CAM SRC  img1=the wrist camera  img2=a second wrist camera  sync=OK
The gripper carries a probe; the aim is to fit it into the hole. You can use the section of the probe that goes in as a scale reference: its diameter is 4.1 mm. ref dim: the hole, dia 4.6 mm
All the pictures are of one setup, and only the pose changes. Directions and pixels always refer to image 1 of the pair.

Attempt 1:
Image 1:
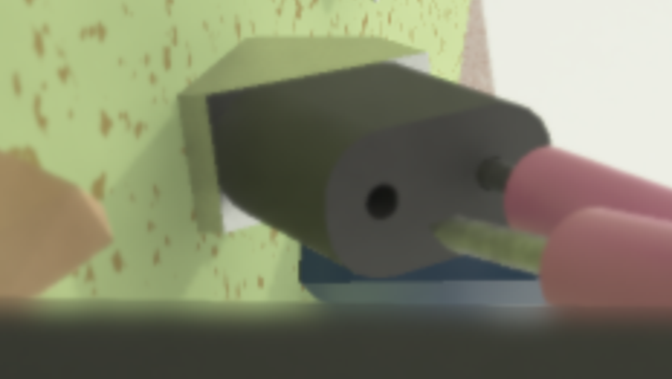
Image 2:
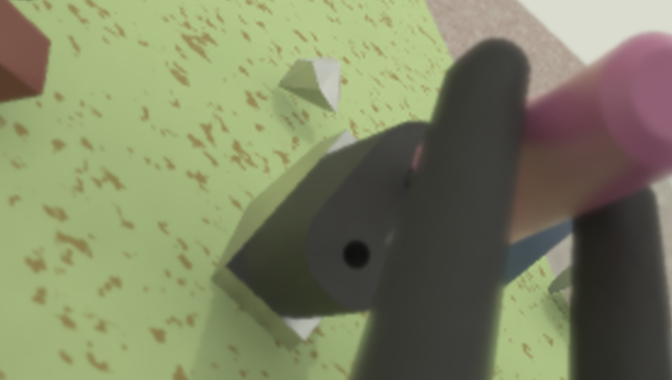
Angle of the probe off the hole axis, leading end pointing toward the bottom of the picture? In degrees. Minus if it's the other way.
5.1
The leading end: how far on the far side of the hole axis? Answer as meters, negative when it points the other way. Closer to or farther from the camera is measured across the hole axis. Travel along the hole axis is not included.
0.001
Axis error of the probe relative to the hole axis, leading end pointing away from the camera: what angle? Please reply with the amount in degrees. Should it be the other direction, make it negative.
7.5
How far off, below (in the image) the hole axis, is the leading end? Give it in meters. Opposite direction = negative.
0.000

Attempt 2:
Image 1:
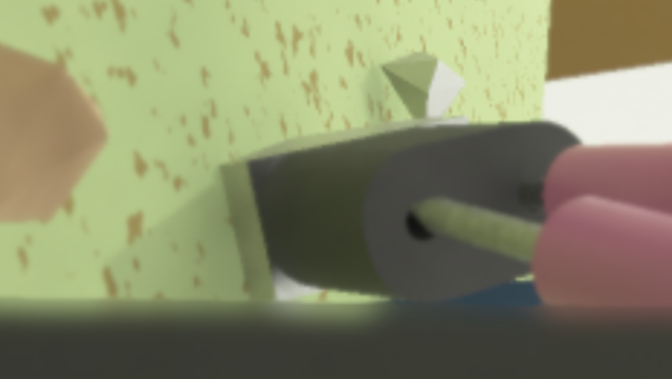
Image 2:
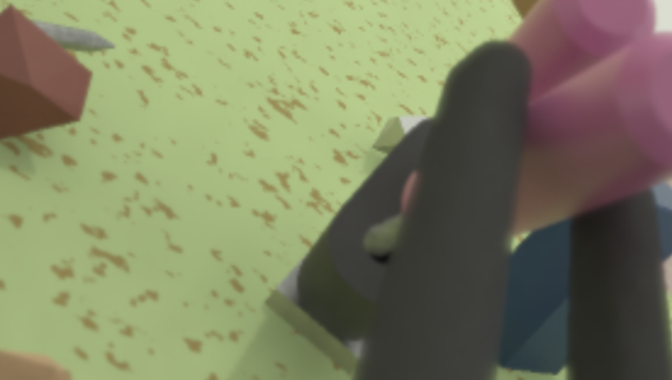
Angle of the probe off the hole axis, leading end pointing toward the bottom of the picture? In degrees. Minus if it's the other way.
-7.5
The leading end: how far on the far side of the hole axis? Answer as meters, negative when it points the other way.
-0.003
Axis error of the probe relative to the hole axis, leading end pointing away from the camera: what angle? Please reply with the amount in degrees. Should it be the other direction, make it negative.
-2.1
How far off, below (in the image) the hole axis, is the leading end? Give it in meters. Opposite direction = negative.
-0.002

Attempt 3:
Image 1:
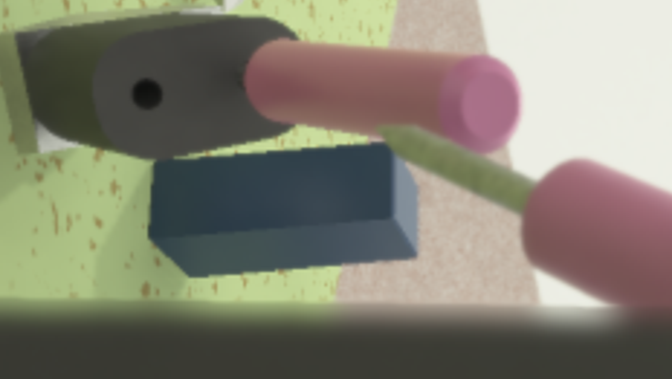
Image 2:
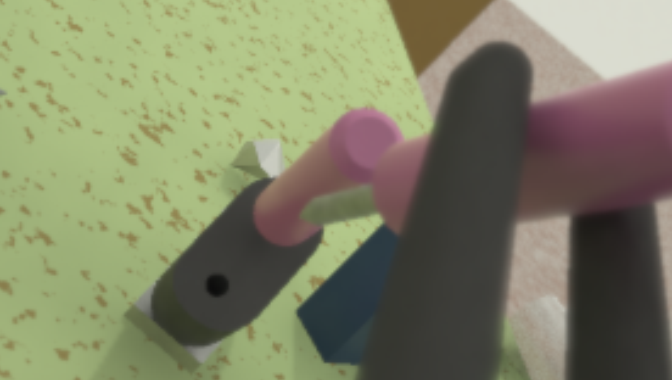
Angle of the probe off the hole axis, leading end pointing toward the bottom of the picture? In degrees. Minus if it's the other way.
-9.8
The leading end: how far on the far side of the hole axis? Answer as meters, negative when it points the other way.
-0.001
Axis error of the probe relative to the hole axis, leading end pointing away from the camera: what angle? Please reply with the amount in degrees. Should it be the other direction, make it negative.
-6.1
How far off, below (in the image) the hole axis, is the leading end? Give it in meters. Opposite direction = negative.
0.000

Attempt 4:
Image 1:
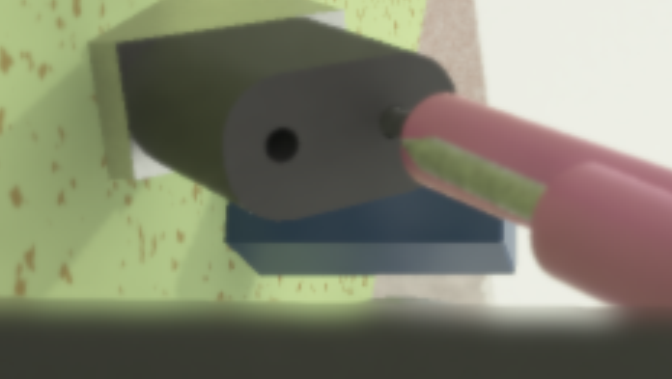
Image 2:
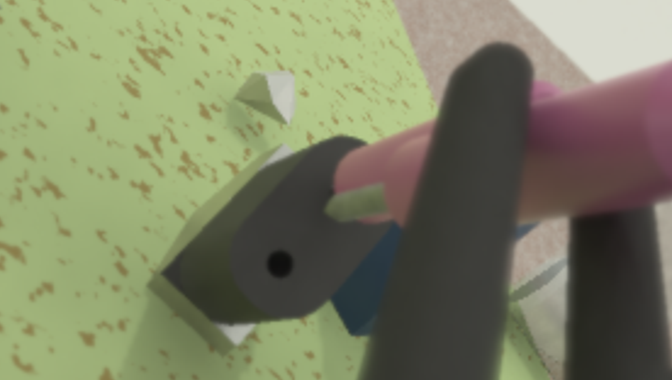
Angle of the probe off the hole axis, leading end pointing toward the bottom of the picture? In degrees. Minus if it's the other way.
-1.7
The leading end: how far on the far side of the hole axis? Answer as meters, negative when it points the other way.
0.000
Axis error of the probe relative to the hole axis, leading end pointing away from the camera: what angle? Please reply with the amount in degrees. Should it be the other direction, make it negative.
0.0
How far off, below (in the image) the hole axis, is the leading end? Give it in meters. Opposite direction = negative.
-0.006

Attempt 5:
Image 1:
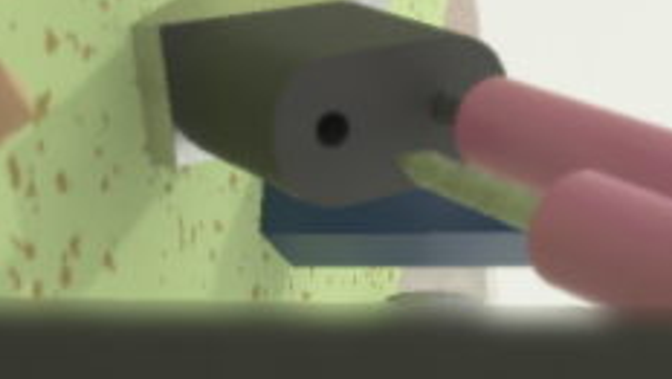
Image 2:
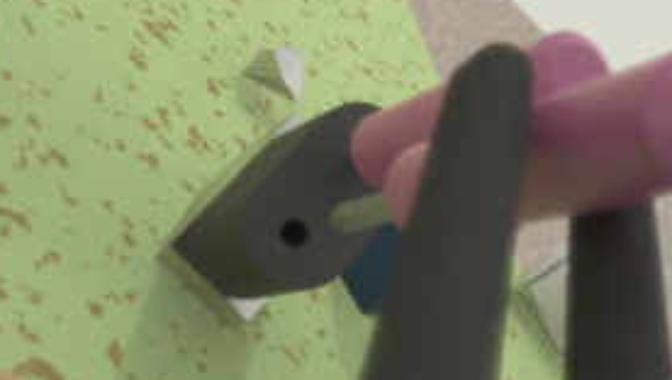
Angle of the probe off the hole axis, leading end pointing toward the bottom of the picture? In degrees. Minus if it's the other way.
0.0
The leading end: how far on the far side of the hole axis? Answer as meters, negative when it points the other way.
0.000
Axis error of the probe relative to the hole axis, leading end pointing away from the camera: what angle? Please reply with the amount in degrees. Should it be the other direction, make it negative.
0.0
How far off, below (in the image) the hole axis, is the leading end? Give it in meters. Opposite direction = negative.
0.000
